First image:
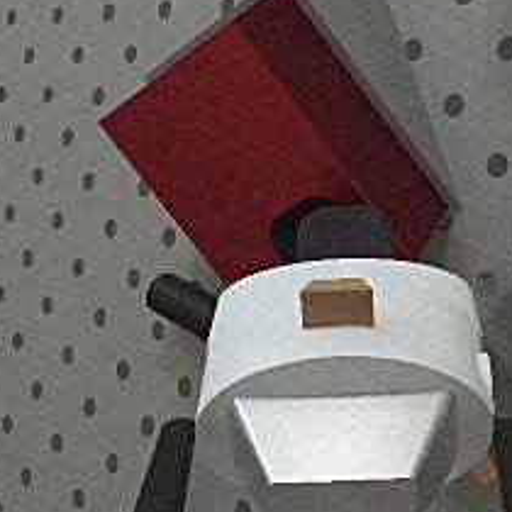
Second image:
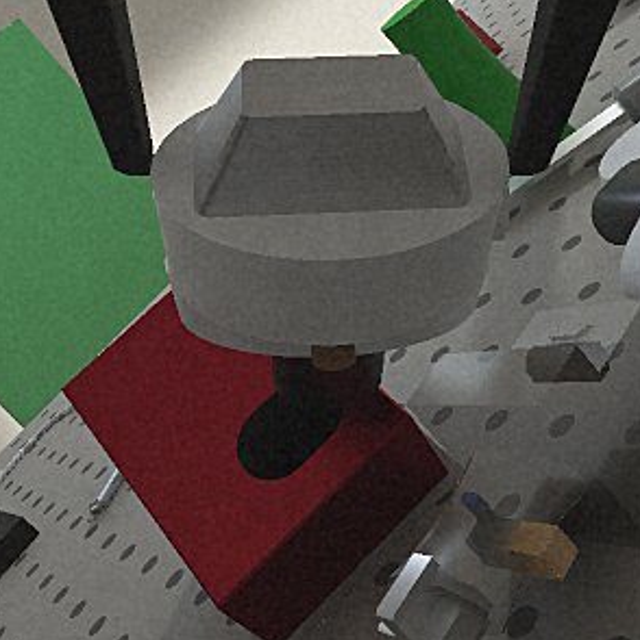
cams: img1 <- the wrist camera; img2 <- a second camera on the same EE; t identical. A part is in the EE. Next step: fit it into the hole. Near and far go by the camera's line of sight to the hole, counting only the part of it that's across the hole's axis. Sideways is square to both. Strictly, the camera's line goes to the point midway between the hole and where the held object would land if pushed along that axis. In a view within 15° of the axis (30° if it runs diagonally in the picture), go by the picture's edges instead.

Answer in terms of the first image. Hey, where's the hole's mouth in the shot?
(313, 235)

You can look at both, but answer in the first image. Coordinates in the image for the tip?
(345, 231)

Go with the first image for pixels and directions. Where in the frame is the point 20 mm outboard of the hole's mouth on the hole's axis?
(276, 281)

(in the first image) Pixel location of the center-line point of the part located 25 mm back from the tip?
(344, 301)

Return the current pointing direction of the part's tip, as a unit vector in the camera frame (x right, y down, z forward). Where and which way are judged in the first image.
[0.00, -0.45, 0.89]

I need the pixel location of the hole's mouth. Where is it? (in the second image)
(289, 425)

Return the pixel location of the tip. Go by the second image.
(327, 375)

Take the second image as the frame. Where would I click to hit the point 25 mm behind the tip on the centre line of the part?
(328, 304)

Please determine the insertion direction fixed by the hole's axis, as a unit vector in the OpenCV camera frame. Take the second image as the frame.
[0.35, 0.60, 0.72]

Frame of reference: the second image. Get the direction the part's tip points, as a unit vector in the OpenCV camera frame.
[0.00, 0.62, 0.79]

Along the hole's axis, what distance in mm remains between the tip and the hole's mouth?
5 mm

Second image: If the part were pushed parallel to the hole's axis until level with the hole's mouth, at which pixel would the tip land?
(337, 389)

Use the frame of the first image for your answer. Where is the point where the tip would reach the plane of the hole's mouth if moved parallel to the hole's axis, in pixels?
(354, 219)

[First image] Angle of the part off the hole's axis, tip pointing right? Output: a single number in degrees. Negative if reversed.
-18

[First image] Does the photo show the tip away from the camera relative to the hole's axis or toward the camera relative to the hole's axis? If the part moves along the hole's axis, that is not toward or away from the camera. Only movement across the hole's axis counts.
toward

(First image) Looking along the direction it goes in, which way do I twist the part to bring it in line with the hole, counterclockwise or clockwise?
Twist it 37° counterclockwise.

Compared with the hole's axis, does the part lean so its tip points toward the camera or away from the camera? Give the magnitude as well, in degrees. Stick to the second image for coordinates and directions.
away, 14°

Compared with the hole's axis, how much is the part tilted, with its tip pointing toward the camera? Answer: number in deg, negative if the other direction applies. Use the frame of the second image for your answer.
-14
